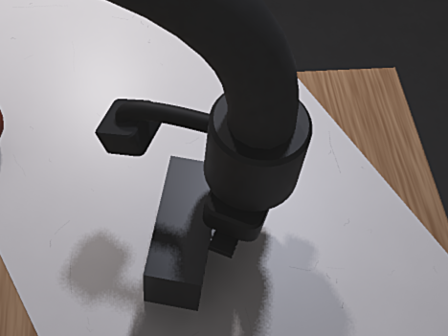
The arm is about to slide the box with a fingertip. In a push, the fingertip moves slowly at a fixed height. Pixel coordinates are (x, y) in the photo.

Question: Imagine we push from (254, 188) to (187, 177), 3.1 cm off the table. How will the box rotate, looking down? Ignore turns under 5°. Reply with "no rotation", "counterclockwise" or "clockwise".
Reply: counterclockwise
